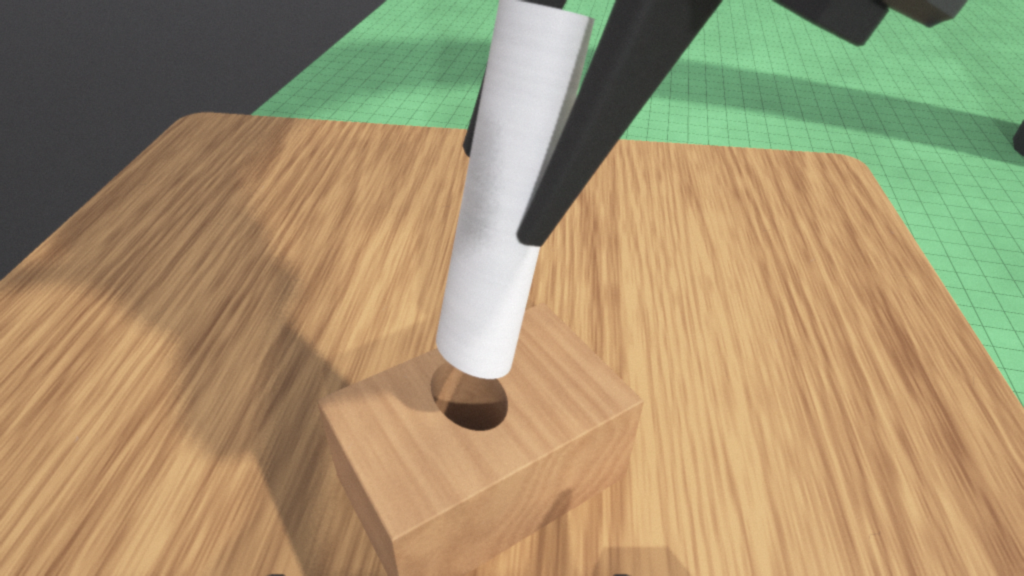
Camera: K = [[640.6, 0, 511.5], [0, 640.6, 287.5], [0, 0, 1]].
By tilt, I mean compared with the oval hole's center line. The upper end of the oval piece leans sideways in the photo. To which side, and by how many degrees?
Right, 12.0°
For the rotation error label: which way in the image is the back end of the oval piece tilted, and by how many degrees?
Right, 12.0°
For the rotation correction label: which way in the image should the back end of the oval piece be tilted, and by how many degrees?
Left, 12.0°
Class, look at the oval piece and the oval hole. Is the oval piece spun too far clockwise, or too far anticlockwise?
clockwise
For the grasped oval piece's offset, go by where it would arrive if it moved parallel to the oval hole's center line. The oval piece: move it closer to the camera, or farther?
Closer
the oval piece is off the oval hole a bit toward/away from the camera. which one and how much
away, 0.7 mm
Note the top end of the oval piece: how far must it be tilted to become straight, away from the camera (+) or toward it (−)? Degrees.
-17.4°
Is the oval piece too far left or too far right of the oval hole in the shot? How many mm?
Right, 1.5 mm
